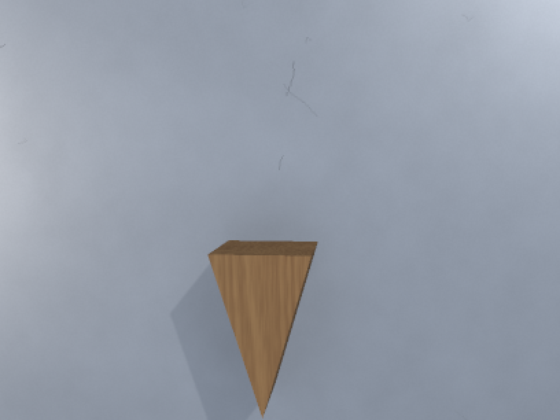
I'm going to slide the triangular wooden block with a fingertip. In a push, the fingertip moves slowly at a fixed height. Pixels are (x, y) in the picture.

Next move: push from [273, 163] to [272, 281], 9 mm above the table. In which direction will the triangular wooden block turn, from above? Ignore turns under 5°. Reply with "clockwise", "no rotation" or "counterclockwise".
no rotation

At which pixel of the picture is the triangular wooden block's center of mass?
[267, 300]

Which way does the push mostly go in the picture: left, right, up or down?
down
